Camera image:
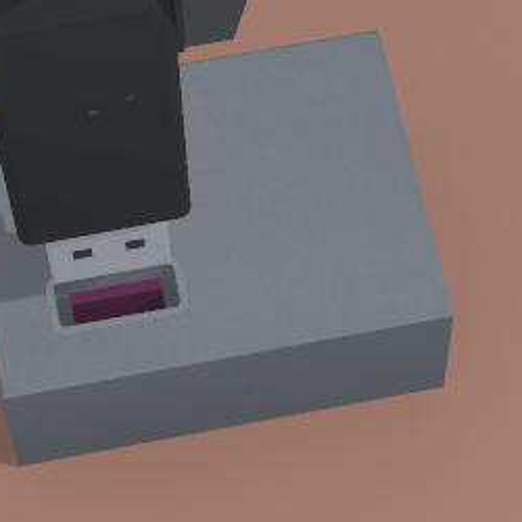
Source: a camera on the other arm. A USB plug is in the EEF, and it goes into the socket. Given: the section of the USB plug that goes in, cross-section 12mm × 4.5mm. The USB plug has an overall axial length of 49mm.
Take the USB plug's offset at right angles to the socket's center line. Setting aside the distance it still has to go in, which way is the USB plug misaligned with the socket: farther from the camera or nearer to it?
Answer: Farther
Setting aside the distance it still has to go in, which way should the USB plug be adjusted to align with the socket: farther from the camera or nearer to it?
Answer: Nearer
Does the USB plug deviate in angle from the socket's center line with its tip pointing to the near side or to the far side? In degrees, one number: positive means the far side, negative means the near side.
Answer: 1
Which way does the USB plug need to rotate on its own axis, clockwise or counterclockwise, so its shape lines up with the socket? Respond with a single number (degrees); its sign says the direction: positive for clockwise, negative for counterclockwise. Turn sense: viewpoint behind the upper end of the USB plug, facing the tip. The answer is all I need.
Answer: 0
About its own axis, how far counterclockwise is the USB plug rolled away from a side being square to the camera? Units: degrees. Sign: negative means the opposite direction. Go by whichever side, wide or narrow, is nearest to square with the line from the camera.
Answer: 2
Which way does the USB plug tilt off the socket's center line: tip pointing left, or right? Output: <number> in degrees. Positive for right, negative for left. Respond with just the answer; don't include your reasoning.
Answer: 0
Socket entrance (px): (117, 295)
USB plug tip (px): (109, 254)
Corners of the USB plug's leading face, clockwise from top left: (46, 246), (163, 224), (171, 263), (53, 285)
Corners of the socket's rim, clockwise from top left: (52, 284), (172, 262), (181, 306), (60, 328)
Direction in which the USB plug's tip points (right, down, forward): [-0.02, 0.42, 0.91]
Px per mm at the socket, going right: 9.7
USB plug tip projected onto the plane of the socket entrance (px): (113, 284)
